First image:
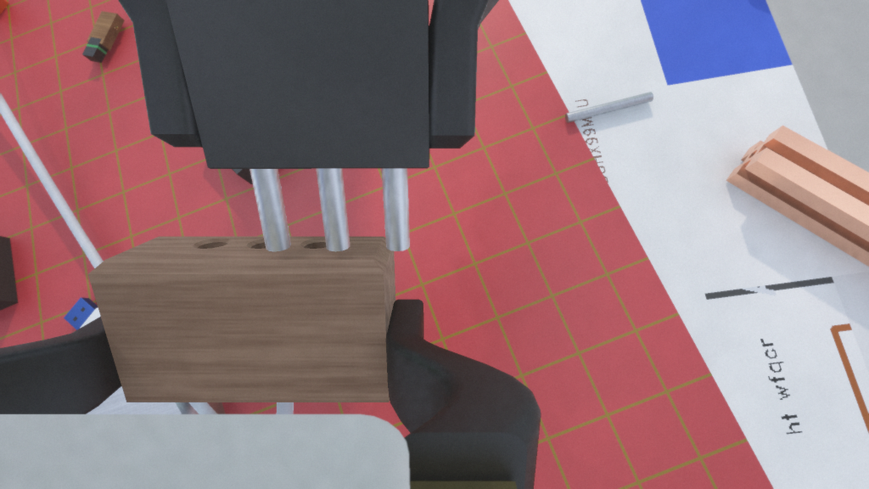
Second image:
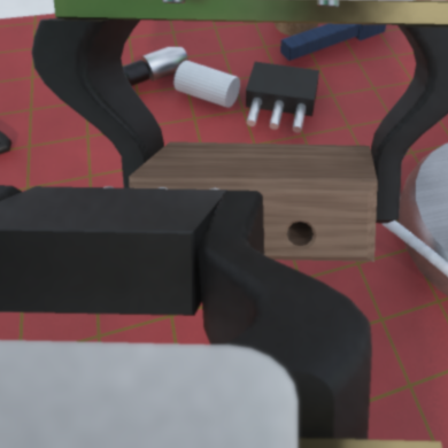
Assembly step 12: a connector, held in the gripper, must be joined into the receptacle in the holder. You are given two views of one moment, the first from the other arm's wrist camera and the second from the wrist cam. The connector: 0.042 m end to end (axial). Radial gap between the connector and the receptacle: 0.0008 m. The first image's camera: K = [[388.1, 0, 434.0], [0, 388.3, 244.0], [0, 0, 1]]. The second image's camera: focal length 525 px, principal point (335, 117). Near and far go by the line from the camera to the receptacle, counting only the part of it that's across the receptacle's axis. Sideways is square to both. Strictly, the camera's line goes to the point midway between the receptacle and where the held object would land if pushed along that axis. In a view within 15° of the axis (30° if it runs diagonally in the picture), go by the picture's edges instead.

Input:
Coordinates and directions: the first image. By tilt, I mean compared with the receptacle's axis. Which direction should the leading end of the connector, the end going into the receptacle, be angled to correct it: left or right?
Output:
left
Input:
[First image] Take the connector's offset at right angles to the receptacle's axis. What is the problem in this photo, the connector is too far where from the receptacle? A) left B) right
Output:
B
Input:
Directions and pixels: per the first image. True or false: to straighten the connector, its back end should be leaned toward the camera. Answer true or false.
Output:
false
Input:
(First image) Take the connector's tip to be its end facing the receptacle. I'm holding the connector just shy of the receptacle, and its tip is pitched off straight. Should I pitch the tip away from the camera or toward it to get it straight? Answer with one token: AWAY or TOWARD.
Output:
TOWARD
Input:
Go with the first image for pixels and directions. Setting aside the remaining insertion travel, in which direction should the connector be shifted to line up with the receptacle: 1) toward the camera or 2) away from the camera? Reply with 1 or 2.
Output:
2
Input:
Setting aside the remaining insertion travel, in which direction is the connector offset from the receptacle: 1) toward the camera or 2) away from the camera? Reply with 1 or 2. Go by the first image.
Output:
1
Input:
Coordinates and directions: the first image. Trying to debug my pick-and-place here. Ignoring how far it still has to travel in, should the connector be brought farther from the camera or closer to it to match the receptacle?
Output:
Farther
